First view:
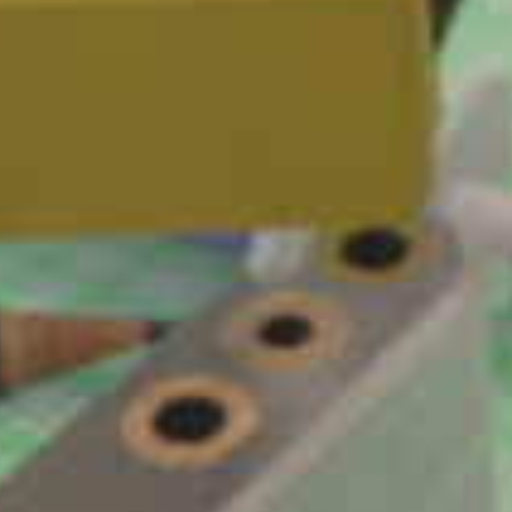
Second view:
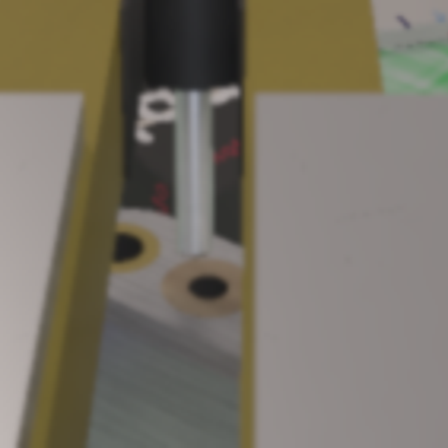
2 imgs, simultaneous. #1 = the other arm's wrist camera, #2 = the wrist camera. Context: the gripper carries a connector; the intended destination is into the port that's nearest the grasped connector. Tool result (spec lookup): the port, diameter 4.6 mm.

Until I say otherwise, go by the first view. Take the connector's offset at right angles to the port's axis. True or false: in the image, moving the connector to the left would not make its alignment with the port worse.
False
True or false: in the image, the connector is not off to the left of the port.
False
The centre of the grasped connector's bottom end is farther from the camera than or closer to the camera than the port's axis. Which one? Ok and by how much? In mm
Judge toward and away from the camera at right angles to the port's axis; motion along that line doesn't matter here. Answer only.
2 mm farther
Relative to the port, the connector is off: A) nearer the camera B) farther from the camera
B
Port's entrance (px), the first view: x=285, y=331
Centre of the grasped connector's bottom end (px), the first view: x=268, y=274
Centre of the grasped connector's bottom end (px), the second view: x=194, y=255
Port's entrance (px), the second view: x=208, y=287
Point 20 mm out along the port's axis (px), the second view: x=215, y=124
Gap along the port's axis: 5 mm
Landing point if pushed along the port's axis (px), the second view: x=192, y=292
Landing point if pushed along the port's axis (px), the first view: x=273, y=318
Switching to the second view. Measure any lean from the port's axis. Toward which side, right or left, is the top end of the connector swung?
left
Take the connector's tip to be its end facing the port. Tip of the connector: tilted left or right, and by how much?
Right by 3°
